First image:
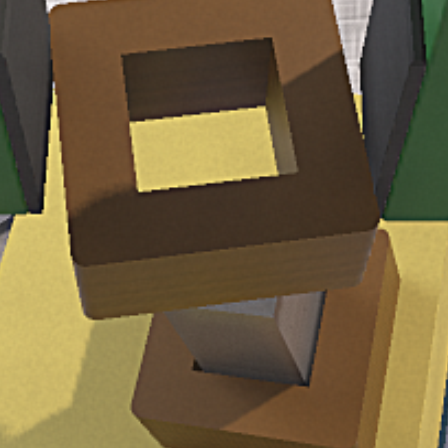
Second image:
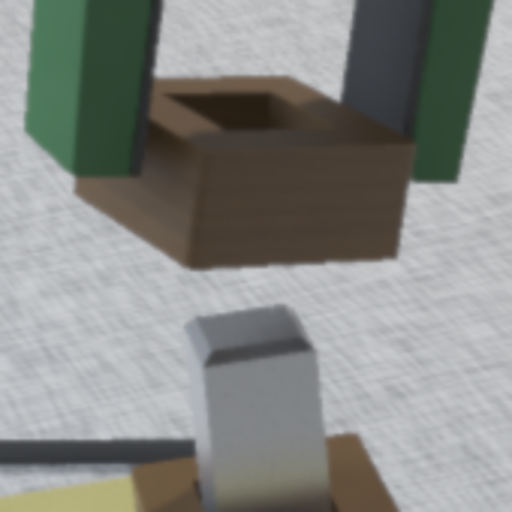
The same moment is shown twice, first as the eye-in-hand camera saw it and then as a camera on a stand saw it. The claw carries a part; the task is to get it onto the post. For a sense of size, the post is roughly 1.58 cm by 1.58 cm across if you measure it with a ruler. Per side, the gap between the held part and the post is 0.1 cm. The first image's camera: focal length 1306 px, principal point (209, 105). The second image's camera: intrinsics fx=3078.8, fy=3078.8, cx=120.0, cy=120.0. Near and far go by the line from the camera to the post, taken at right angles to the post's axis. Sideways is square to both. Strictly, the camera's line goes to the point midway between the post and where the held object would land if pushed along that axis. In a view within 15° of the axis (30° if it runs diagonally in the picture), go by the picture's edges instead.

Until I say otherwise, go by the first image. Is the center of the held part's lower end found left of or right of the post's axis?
Right

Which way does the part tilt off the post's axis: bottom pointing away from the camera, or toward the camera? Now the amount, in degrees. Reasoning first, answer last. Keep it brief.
Bottom at (206, 176)
10 mm back along its center line: (206, 138)
If it were straight, that would be at (187, 137)
The difference has a component of 8.6 px toward the camera
At about 7.23 px/mm, that's 8.6 / 7.23 = 1.2 mm
Its rear end leans asin(1.2 / 10) = 7° that way, so its bottom points away from the camera
=> 7° away

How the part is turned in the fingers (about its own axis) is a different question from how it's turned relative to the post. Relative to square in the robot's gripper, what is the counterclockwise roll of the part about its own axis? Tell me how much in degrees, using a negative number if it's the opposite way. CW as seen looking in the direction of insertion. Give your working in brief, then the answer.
Across its bottom, its midline runs from (70, 193) to (339, 160)
Square in the fingers, that would run from (70, 174) to (341, 179)
So it's rolled about 9° counterclockwise
=> 9

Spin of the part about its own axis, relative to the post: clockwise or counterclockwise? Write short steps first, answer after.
Across its bottom, its midline runs from (70, 193) to (339, 160)
Matched to the post, that would run from (75, 150) to (339, 203)
So it's rolled about 20° counterclockwise
=> Counterclockwise

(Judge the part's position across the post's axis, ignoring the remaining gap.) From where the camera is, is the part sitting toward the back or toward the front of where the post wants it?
back
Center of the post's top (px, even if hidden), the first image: (224, 249)
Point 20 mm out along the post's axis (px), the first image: (188, 179)
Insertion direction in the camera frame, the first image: [0.22, 0.50, 0.84]
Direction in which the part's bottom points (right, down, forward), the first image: [-0.01, 0.49, 0.87]
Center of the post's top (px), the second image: (248, 326)
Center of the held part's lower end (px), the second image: (233, 226)
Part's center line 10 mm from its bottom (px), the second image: (242, 156)
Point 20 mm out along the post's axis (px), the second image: (234, 189)
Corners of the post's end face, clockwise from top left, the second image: (195, 317), (284, 303), (302, 336), (210, 350)
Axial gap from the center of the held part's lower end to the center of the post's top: 13.4 mm
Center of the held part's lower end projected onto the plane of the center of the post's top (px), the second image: (242, 317)
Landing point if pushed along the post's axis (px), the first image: (229, 223)
